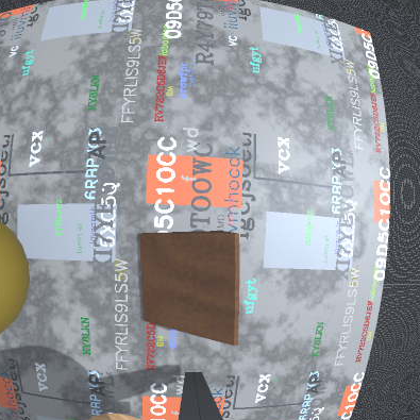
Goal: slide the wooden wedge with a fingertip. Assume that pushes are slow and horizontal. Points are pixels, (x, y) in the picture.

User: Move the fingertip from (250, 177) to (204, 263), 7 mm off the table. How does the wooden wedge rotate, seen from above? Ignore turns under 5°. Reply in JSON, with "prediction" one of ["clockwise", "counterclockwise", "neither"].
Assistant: {"prediction": "neither"}
